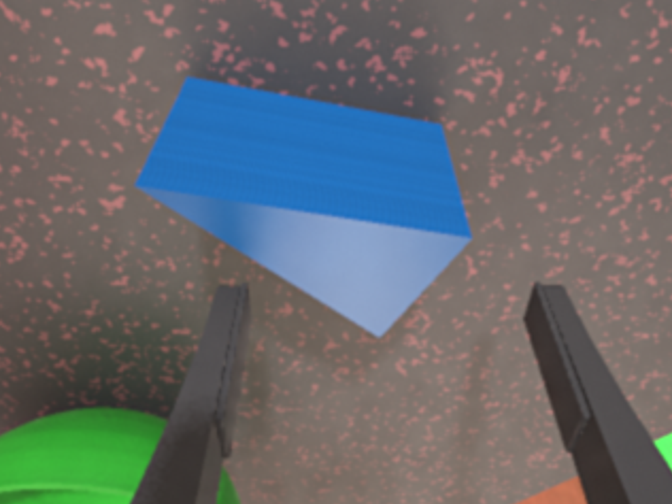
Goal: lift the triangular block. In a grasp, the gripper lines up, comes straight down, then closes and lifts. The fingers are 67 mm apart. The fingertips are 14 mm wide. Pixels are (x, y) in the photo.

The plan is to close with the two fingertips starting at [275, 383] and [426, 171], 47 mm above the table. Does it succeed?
No
